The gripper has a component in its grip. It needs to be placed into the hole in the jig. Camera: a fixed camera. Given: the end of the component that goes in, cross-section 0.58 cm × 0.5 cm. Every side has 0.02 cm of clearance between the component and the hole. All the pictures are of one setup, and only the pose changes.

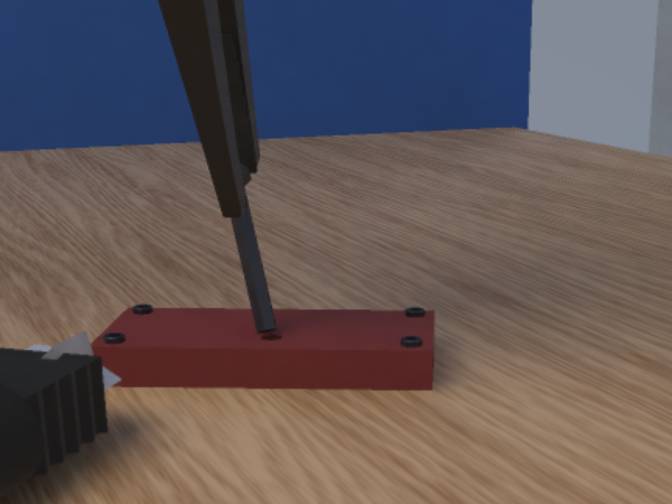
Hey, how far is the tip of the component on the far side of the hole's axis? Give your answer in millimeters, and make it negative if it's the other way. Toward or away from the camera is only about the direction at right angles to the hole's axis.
2.4

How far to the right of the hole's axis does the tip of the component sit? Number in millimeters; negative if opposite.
-1.1
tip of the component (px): (267, 331)
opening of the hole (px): (271, 337)
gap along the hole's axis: 1.0 mm

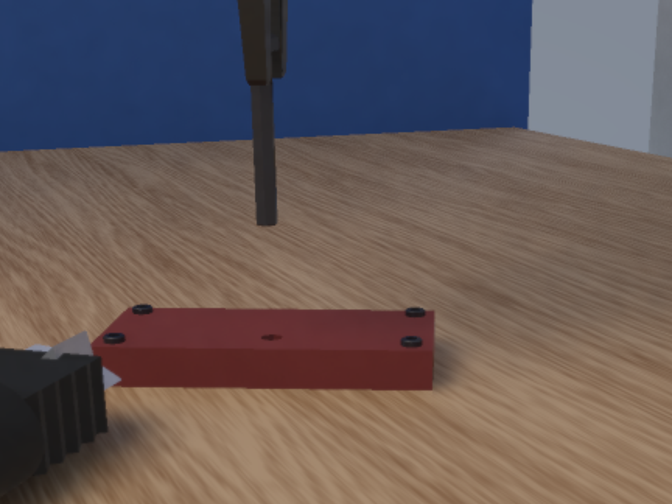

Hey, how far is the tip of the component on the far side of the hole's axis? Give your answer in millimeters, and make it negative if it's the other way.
0.0

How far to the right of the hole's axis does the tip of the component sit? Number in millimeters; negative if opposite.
0.0
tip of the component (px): (267, 224)
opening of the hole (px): (271, 337)
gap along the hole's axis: 29.6 mm

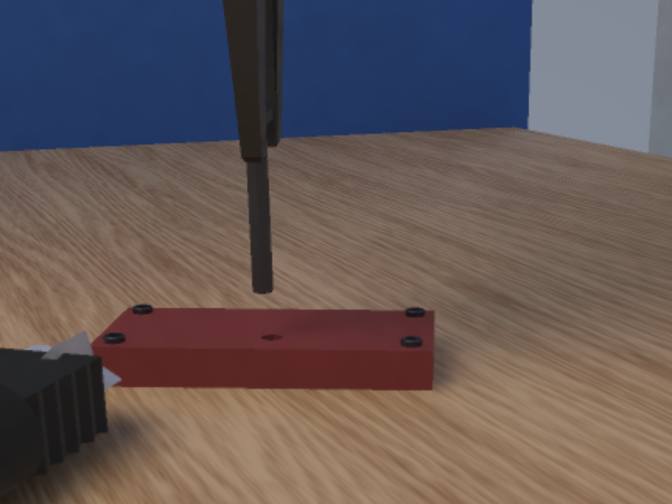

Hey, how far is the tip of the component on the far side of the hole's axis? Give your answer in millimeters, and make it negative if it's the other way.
0.3

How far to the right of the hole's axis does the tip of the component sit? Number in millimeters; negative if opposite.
-1.7
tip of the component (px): (263, 291)
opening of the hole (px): (271, 337)
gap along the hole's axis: 12.2 mm

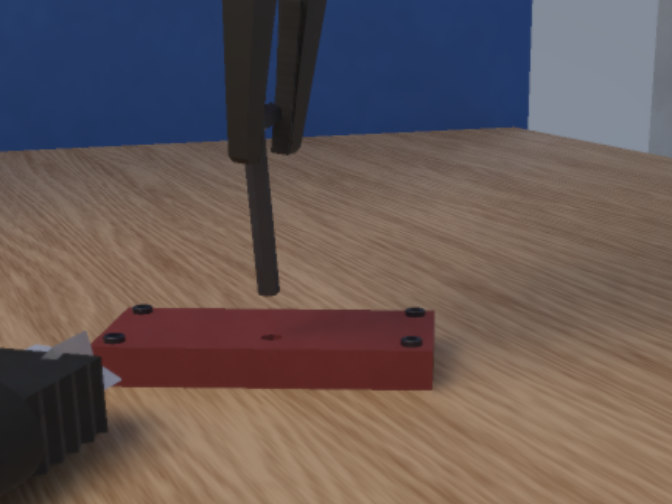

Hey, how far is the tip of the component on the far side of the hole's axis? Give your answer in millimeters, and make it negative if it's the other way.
0.0

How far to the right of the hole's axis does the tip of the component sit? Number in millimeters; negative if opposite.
-0.2
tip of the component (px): (269, 293)
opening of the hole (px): (271, 337)
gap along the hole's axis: 11.7 mm

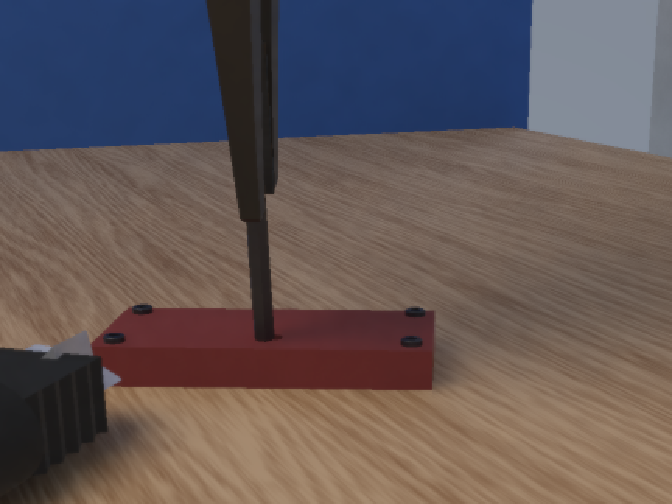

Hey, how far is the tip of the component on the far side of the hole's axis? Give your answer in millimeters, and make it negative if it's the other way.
-2.4

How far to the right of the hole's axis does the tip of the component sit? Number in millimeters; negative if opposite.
-1.8
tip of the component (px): (264, 338)
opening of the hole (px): (271, 337)
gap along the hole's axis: 0.5 mm
